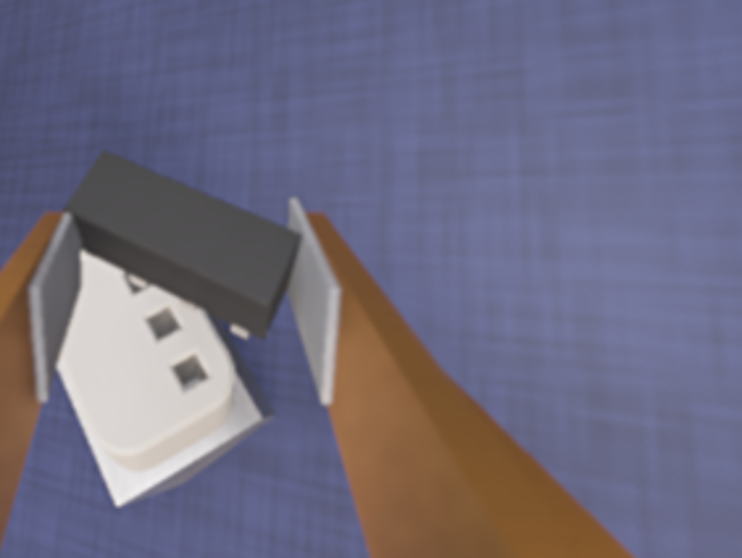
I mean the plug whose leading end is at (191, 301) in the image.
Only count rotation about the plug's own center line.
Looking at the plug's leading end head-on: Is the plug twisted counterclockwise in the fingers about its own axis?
yes
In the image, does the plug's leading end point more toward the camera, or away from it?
away
